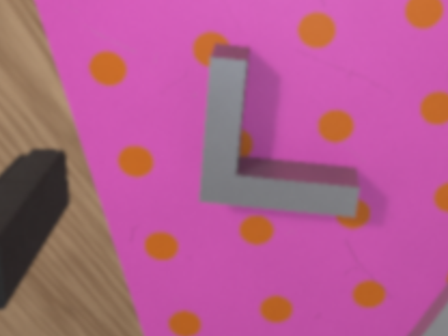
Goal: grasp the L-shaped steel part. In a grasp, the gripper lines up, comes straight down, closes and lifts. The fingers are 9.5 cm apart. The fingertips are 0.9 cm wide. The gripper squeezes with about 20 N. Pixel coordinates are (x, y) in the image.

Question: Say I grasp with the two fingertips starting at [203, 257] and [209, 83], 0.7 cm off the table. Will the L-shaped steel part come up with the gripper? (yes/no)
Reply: no
